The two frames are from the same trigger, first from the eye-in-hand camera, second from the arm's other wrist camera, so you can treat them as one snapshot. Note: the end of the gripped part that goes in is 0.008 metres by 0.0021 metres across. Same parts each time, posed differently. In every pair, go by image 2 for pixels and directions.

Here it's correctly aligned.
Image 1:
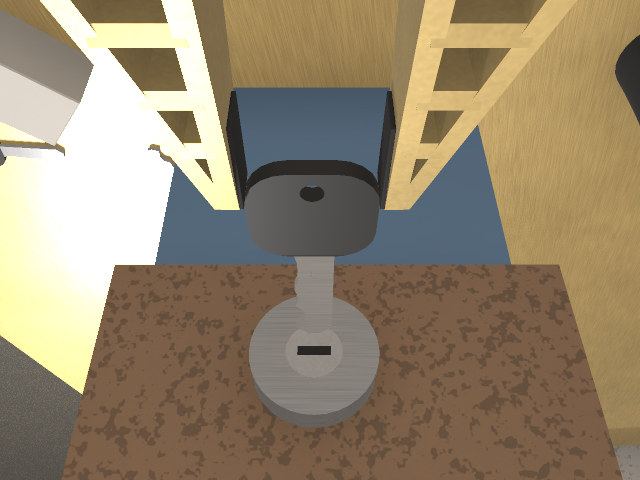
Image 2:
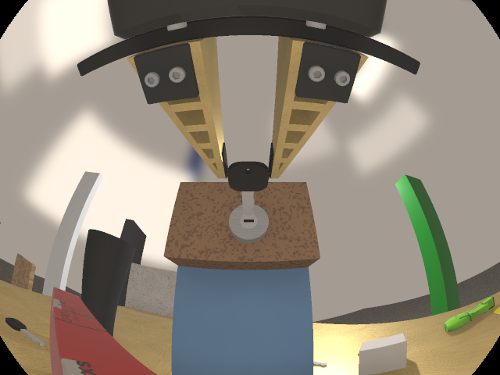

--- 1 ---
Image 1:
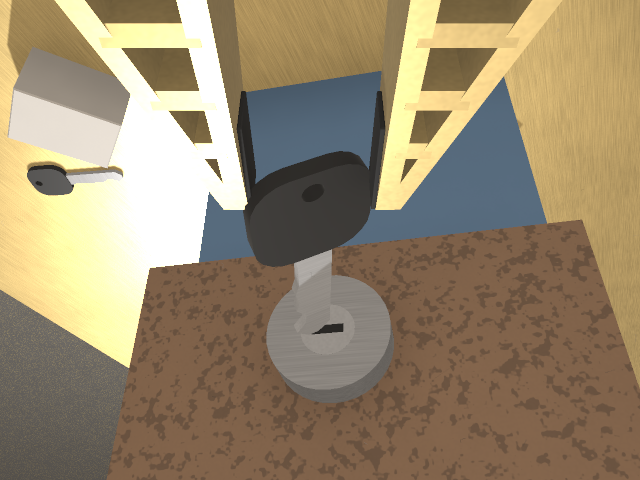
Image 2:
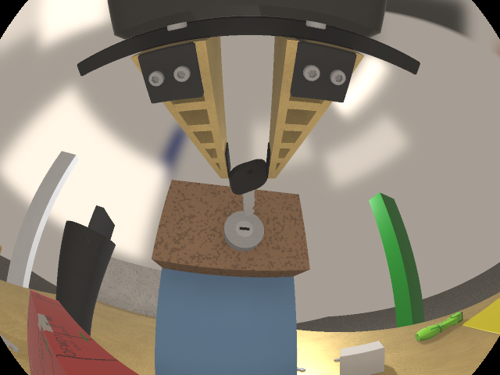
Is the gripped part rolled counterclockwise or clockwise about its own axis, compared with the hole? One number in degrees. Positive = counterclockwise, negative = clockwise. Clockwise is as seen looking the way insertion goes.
24

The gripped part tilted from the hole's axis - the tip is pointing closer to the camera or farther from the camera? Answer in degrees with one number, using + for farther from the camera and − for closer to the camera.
4

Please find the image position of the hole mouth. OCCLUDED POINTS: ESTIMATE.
(244, 228)

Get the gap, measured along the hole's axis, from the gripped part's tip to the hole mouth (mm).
12.9 mm
